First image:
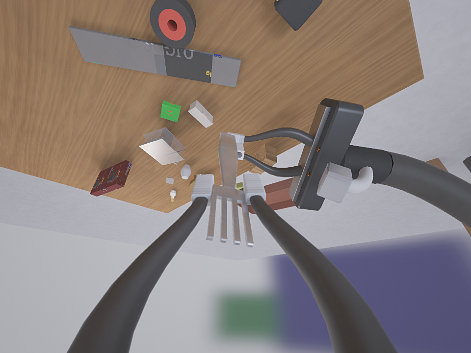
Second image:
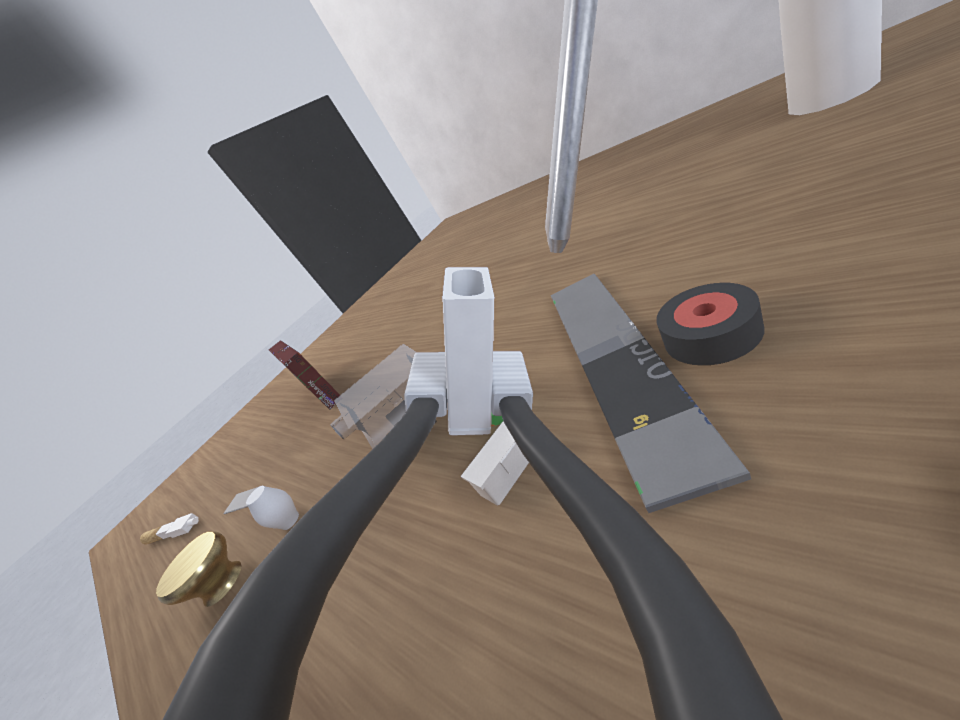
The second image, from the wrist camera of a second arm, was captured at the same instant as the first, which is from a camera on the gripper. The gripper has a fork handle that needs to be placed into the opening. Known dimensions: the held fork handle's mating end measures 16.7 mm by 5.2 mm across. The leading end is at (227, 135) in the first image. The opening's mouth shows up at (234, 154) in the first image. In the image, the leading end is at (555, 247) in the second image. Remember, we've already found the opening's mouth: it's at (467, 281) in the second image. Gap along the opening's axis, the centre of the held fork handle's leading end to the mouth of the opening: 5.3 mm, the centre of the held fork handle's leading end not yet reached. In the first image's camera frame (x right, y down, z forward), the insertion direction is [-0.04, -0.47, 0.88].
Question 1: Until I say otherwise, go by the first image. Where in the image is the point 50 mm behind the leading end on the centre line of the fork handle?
(228, 152)
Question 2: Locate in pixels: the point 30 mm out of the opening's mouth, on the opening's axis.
(235, 165)
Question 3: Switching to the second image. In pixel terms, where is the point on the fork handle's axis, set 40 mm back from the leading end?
(574, 55)
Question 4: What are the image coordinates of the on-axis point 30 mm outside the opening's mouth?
(465, 139)
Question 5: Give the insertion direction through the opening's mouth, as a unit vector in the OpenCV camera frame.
[0.00, 0.87, 0.49]
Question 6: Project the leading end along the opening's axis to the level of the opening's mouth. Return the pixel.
(553, 267)
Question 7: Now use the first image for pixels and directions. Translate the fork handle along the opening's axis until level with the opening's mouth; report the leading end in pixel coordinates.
(227, 133)
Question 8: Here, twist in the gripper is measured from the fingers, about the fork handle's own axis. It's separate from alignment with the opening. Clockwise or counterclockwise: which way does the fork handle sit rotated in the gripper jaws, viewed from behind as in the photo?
Clockwise
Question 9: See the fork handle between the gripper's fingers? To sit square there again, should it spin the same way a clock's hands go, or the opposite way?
It should spin the opposite way to a clock's hands, by 16°.
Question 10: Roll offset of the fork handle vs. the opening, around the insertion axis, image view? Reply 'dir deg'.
cw 8
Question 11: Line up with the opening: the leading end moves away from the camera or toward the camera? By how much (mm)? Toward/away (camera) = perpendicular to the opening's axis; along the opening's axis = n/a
Away, 24.5 mm
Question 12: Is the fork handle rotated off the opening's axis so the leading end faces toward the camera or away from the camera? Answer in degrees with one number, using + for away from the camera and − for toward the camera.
0
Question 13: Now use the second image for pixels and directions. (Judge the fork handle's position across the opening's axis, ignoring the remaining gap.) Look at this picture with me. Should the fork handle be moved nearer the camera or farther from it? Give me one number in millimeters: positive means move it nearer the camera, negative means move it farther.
+13.3 mm
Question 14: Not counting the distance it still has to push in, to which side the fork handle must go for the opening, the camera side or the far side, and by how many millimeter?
To the camera side, 13.3 mm.
